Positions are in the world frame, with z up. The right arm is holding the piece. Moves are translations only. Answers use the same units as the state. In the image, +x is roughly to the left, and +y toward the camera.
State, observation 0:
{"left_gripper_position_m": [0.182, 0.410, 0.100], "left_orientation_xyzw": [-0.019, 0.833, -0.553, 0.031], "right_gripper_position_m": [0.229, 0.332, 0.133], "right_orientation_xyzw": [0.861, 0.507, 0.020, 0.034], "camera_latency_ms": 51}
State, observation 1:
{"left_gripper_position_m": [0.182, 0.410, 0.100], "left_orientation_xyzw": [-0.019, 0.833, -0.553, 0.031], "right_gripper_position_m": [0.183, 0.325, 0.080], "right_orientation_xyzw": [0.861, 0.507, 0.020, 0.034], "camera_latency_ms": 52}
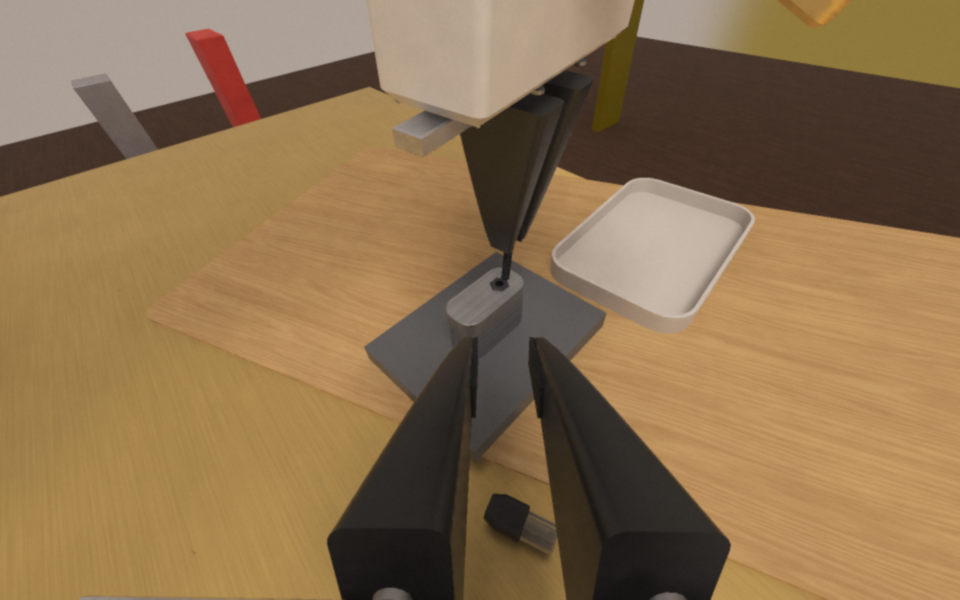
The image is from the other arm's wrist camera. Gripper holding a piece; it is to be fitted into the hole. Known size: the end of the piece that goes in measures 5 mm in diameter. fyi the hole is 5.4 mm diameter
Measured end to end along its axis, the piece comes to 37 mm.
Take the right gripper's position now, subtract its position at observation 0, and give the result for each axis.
[-0.046, -0.007, -0.053]
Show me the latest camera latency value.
52 ms
